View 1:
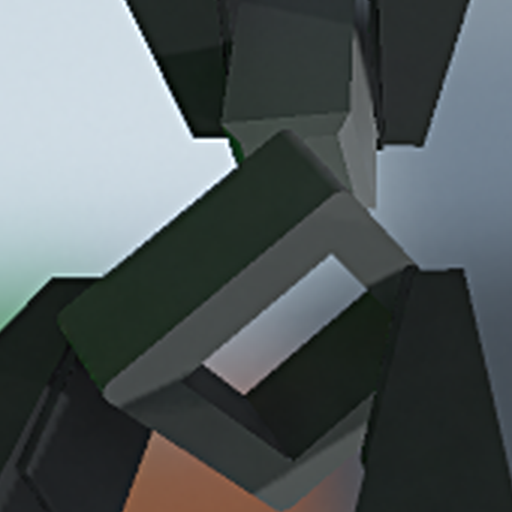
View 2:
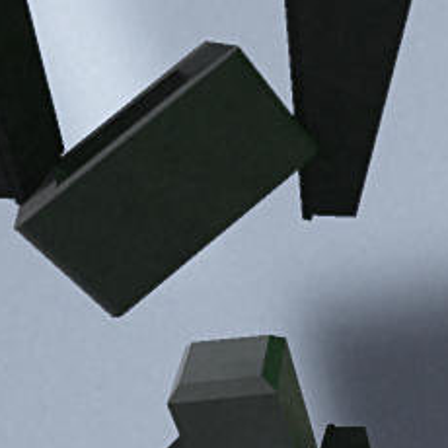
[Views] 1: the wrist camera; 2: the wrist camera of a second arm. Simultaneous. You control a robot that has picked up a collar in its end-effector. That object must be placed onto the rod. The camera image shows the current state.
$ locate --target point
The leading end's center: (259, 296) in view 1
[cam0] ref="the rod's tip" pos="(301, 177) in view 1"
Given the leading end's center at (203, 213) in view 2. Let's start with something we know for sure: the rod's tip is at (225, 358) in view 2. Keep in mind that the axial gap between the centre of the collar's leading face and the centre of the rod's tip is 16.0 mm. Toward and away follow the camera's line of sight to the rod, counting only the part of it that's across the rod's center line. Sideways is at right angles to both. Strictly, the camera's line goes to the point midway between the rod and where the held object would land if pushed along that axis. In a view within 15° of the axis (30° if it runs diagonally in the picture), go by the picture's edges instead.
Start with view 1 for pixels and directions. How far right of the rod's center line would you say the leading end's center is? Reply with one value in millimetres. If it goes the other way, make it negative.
-2.6
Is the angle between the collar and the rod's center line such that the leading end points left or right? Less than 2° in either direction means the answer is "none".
left
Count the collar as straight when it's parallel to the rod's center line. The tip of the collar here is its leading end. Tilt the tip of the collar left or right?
Right
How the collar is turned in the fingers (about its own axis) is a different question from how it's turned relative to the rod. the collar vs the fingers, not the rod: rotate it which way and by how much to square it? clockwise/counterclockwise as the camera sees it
clockwise, 20°
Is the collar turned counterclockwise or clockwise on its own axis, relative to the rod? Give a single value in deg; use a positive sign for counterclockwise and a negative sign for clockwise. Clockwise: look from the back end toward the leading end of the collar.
22
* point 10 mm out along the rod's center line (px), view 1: (295, 248)
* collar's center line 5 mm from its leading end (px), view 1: (285, 331)
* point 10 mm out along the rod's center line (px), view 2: (195, 272)
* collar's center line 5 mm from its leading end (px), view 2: (161, 168)
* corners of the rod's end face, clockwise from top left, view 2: (191, 342), (269, 334), (261, 375), (178, 384)
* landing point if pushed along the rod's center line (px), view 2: (250, 356)
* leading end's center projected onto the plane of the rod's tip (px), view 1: (270, 178)
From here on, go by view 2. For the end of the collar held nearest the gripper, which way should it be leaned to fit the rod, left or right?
right
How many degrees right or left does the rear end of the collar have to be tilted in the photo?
26° right.
